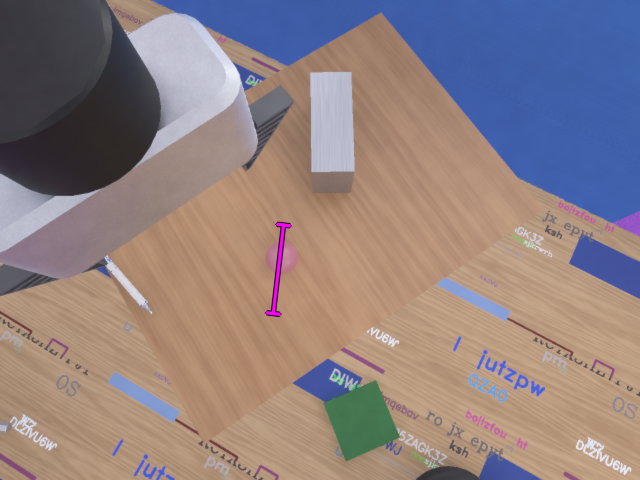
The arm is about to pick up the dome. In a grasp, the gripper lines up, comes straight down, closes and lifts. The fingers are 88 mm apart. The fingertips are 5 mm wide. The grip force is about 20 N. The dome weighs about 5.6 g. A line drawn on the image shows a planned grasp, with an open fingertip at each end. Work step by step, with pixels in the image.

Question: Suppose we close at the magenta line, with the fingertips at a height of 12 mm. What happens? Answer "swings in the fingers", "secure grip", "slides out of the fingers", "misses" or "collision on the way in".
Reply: Open fingertips: (273, 313) and (283, 225)
Way in: clear.
The fingers overlap it by 5 mm from their tips.
They meet a corner or a slope.
That's too steep for friction to hold.
Answer: slides out of the fingers
